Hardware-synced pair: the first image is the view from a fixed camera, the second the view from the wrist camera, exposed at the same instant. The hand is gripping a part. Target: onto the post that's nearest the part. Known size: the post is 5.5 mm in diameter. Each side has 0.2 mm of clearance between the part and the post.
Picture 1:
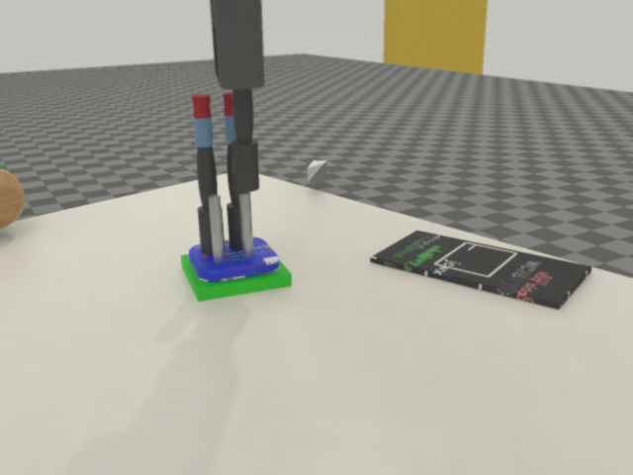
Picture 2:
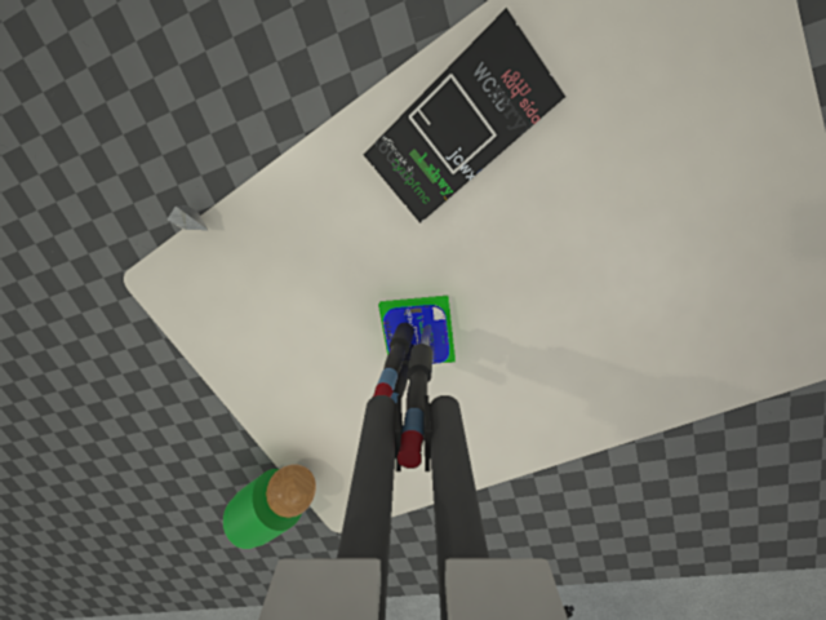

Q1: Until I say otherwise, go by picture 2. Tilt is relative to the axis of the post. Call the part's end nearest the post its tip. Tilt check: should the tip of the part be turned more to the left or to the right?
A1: right
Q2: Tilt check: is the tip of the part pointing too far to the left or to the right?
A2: left
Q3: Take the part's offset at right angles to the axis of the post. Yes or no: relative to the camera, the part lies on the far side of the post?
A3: No
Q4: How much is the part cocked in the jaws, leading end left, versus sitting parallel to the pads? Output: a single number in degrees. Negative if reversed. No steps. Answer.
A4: -4
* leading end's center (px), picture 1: (246, 188)
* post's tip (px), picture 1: (244, 192)
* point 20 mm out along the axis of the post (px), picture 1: (242, 151)
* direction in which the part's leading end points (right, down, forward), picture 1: [0.01, 0.92, 0.39]
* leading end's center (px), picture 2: (421, 353)
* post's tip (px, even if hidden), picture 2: (422, 353)
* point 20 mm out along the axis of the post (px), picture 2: (418, 371)
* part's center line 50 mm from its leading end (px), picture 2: (415, 409)
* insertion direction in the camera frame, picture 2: [0.13, -0.36, 0.92]
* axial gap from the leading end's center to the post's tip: 2.1 mm
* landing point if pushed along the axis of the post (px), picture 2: (422, 351)
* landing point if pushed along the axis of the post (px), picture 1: (247, 192)
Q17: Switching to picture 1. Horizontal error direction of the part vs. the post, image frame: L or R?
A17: R
